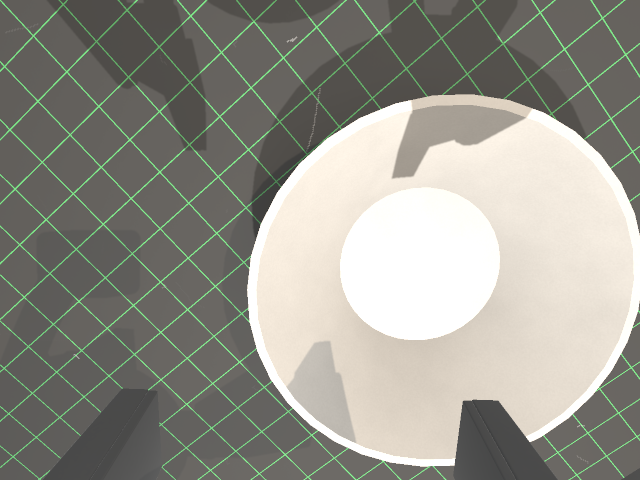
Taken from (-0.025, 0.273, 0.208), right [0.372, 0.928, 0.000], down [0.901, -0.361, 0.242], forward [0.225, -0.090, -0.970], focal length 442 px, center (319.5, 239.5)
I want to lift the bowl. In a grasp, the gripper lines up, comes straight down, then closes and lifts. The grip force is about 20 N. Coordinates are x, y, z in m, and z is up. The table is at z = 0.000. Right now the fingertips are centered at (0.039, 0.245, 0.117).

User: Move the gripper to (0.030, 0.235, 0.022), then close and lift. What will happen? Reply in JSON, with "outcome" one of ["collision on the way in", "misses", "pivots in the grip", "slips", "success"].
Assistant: {"outcome": "pivots in the grip"}

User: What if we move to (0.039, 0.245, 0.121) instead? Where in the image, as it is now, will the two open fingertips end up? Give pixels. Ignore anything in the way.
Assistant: (154, 440) and (462, 449)

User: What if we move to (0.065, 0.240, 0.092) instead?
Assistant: (213, 450) and (444, 457)

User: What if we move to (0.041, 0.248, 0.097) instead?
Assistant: (197, 384) and (448, 392)

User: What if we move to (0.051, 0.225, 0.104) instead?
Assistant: (132, 456) and (388, 464)
